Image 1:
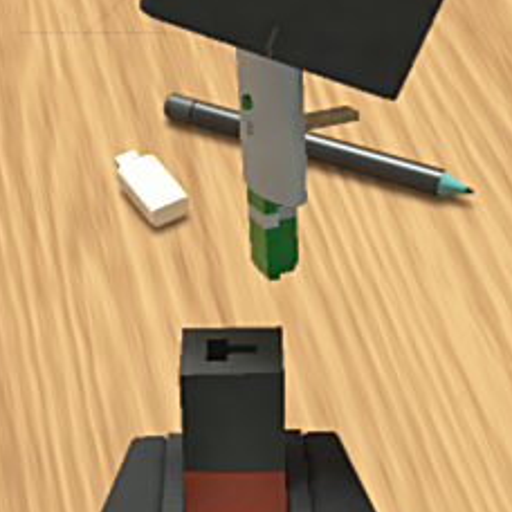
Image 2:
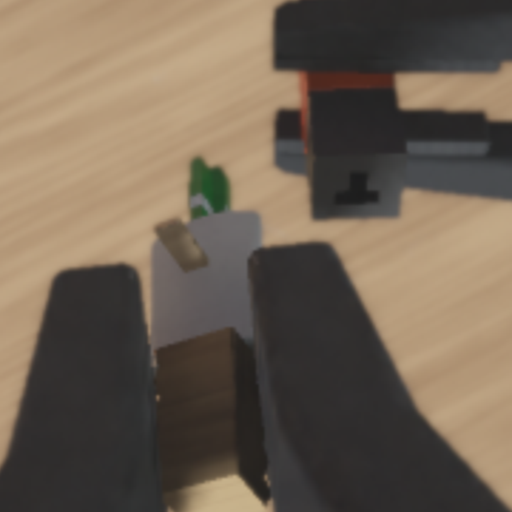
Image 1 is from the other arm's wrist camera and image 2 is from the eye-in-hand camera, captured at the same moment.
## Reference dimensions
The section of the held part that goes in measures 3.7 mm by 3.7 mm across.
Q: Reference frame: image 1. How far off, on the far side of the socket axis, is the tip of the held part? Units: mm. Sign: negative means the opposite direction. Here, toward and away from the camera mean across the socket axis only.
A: 14
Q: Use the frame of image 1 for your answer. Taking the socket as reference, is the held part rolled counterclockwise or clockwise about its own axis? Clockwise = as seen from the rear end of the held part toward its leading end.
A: counterclockwise
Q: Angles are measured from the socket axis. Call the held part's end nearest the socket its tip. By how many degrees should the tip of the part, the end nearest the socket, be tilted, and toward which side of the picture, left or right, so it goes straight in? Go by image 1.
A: 2° to the left
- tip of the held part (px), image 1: (278, 273)
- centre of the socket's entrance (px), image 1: (231, 349)
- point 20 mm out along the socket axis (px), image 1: (224, 109)
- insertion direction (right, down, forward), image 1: [0.04, 0.86, 0.51]
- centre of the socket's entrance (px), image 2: (358, 188)
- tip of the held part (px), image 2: (203, 165)
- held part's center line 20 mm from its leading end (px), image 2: (208, 341)
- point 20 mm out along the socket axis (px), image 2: (378, 357)
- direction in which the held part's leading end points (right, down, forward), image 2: [-0.01, -0.80, 0.61]
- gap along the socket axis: 0 mm
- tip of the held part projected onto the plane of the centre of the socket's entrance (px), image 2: (203, 161)
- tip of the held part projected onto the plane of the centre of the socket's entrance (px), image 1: (278, 278)
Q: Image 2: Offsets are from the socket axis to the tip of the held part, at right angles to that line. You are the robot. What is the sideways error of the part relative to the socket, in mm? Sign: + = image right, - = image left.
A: -14 mm
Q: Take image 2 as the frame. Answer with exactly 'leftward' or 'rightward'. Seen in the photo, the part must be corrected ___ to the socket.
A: rightward
